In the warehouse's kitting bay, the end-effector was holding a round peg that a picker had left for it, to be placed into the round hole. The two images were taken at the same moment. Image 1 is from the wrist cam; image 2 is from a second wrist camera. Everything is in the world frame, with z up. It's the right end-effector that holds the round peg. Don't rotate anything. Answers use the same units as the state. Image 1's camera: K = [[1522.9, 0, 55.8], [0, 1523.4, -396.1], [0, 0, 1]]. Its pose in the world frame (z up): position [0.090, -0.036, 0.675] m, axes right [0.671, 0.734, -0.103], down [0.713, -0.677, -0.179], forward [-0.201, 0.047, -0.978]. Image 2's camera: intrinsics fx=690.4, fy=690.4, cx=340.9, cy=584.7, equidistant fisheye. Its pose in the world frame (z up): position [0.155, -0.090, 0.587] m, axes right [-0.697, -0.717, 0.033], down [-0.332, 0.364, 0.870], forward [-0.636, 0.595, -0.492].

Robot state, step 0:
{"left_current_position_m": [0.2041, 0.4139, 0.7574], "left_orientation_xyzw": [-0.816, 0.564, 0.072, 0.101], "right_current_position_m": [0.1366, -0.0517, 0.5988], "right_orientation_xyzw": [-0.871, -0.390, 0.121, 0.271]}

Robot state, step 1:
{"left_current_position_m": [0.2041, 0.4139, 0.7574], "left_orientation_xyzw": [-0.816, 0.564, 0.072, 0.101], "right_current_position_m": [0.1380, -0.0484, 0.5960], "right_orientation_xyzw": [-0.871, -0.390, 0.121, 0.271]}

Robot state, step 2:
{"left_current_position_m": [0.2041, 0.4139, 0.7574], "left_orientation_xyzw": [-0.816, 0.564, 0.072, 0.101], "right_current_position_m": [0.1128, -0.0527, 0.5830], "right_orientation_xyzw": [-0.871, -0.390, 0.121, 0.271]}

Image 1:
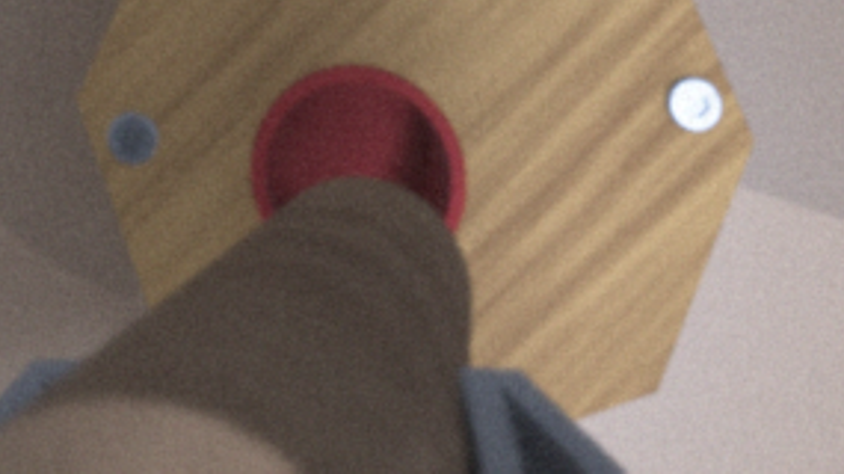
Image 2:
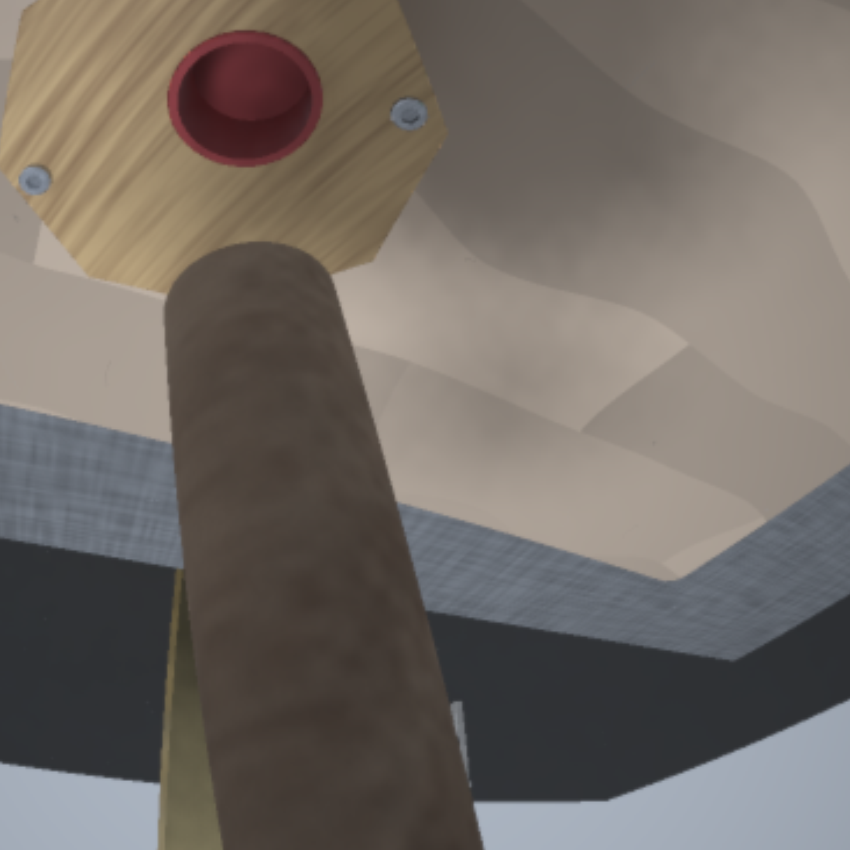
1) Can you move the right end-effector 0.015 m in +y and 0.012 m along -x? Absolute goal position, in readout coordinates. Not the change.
[0.1008, -0.0377, 0.5830]

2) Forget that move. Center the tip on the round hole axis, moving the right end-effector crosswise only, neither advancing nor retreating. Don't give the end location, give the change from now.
[0.0047, 0.0028, 0.0000]
